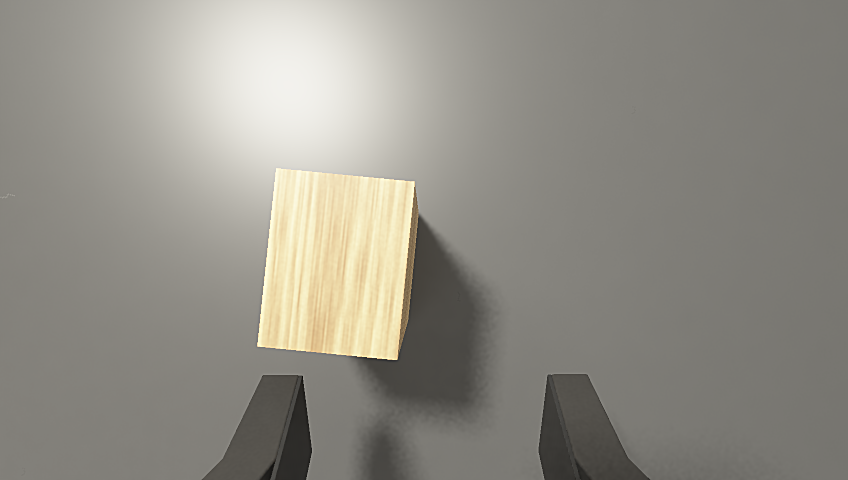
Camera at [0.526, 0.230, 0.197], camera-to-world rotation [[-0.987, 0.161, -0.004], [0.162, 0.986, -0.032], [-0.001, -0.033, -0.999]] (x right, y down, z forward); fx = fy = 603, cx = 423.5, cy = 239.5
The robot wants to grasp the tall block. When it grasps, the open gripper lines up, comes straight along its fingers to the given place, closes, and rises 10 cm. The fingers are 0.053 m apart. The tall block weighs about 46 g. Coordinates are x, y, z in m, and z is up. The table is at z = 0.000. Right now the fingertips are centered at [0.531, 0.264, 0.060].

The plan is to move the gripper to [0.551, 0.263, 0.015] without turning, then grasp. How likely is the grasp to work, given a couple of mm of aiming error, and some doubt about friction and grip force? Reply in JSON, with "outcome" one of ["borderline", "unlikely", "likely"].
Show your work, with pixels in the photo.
Open fingertips: [271, 383] and [449, 382]
Their height above the table: 0.015 m
Way in: clear.
Between the pads: nothing. They close 0.009 m to the side of it.
Answer: {"outcome": "unlikely"}

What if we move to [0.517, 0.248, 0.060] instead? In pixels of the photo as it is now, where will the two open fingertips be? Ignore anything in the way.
[358, 333] and [592, 333]

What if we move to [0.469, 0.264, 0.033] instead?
[555, 351] and [750, 350]

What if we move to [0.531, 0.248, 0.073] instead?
[284, 352] and [544, 352]

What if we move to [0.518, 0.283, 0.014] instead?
[390, 429] and [567, 429]

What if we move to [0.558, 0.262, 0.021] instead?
[240, 387] and [423, 387]

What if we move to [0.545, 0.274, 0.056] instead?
[260, 464] and [490, 464]

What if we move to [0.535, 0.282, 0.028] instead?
[325, 450] and [516, 450]
